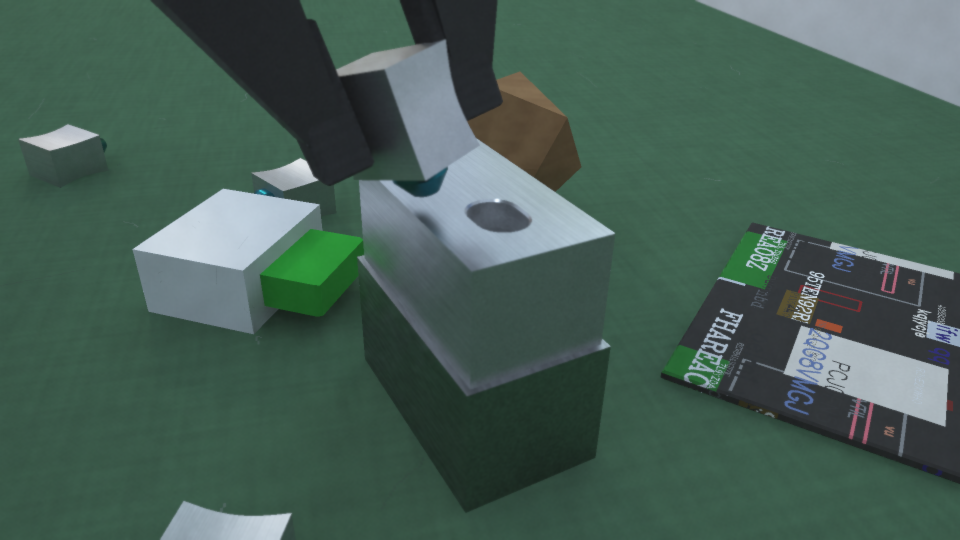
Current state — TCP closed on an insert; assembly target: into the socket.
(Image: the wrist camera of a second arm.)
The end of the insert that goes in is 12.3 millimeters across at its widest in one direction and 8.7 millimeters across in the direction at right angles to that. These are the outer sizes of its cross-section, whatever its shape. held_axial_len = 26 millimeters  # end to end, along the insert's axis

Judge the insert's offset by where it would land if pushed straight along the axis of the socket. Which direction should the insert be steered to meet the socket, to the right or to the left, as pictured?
It should be steered to the right.
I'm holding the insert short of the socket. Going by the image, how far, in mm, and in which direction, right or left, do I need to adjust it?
13.9 mm, right
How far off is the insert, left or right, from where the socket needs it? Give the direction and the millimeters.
13.9 mm left
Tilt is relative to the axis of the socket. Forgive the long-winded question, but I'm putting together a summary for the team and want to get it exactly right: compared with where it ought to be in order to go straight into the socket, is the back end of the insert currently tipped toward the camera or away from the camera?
Away
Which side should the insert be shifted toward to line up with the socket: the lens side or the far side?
the lens side
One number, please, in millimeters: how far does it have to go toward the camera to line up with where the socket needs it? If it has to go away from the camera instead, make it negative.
+3.2 mm
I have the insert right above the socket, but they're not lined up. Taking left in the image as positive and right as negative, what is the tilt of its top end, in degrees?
18°
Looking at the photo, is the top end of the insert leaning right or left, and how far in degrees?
Left, 18°
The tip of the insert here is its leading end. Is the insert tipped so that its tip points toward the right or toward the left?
Its tip points toward the right.
